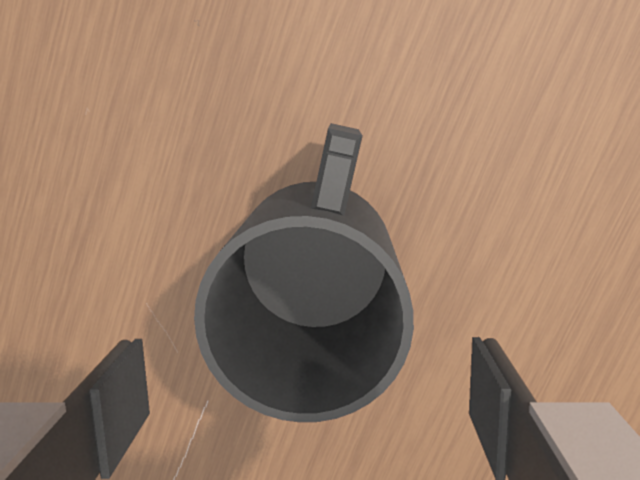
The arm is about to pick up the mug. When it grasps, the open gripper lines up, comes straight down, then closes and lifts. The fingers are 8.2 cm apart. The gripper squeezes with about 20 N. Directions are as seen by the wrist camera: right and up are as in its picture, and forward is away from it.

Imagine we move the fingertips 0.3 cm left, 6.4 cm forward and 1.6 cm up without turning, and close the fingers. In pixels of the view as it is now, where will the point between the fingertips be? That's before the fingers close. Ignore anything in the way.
[301, 290]

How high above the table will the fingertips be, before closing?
6.6 cm

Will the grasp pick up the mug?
Yes

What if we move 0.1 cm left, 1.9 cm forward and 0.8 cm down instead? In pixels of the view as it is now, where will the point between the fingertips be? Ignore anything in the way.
[303, 389]

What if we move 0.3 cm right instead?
[320, 375]

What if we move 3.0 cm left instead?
[189, 375]

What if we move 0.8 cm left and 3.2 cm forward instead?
[284, 351]
